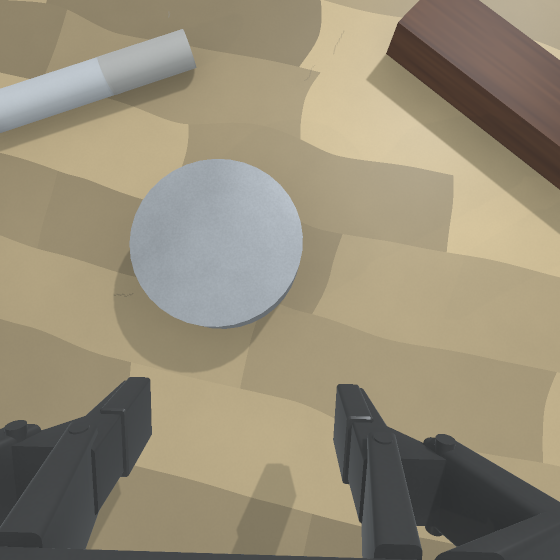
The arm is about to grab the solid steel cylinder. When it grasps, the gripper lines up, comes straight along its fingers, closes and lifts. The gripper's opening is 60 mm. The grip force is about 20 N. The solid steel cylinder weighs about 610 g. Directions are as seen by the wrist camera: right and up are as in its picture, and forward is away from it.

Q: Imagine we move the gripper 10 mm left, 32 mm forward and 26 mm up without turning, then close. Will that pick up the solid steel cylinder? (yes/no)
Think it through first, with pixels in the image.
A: Open fingertips: (154, 317) and (300, 322)
Their height above the table: 9 mm
Way in: a finger hits the solid steel cylinder at (151, 294).
Answer: no
